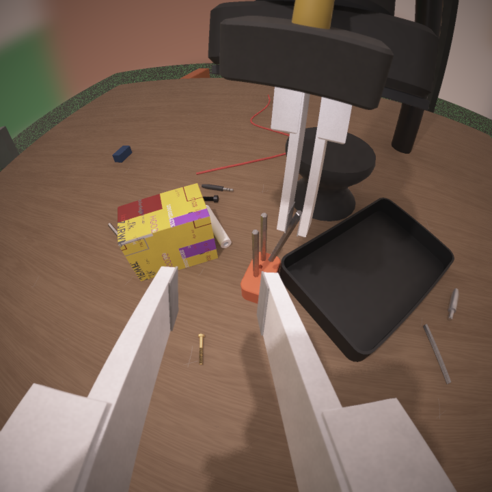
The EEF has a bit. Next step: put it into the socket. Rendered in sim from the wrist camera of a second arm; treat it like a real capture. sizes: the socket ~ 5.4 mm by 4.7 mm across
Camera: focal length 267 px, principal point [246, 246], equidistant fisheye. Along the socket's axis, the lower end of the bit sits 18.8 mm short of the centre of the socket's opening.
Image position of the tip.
[270, 259]
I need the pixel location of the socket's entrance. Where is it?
[259, 266]
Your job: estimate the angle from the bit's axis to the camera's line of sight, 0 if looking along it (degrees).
35°
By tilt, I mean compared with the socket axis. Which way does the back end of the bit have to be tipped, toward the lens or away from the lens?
Away from the lens
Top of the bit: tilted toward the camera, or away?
Toward
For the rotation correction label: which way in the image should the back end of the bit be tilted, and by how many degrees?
Left, 16°
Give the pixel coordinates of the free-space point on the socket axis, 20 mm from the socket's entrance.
[259, 253]
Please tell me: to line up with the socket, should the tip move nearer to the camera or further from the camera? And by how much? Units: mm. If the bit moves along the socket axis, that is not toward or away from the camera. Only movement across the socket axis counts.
Further, 5.8 mm
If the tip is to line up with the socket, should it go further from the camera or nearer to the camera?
Further
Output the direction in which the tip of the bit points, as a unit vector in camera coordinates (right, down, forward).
[-0.23, 0.53, 0.82]
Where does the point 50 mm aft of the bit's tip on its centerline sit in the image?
[292, 224]
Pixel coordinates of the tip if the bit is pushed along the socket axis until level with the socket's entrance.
[270, 272]
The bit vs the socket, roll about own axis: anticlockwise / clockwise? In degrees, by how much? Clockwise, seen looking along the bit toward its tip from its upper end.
Can't tell exactly from this view: probably between 34° clockwise and 16° anticlockwise. A closer look or another angle would help.
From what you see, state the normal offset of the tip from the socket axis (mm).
11.0 mm
